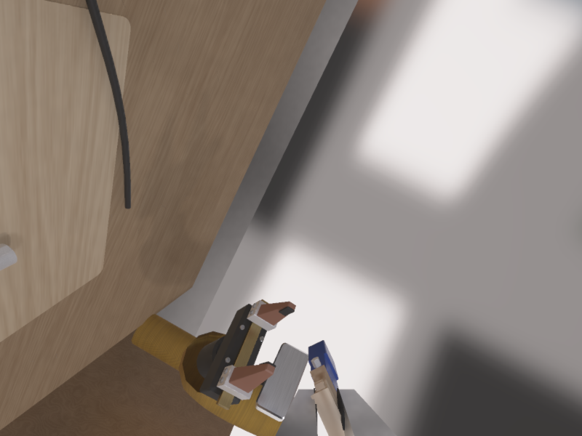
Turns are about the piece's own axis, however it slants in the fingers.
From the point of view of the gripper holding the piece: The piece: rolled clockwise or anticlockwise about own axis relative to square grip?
anticlockwise

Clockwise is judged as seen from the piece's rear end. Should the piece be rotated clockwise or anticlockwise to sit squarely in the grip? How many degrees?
clockwise, 24.6°
